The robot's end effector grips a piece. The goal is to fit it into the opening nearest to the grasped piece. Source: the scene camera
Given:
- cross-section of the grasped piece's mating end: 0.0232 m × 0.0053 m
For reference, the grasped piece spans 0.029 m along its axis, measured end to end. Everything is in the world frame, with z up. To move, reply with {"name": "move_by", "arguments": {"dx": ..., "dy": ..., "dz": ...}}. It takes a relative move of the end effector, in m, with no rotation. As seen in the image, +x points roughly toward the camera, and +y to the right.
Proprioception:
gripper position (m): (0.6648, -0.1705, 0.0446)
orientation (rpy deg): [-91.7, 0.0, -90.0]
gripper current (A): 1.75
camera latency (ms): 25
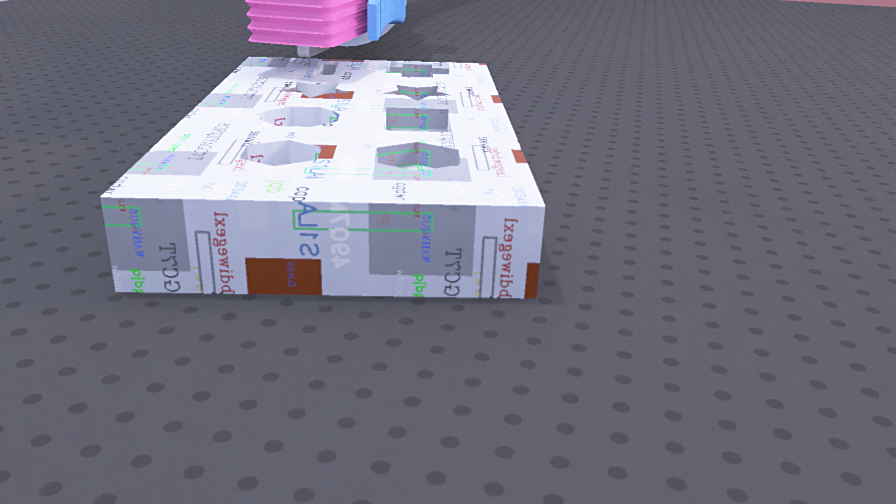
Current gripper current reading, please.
1.75 A
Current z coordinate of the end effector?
0.0446
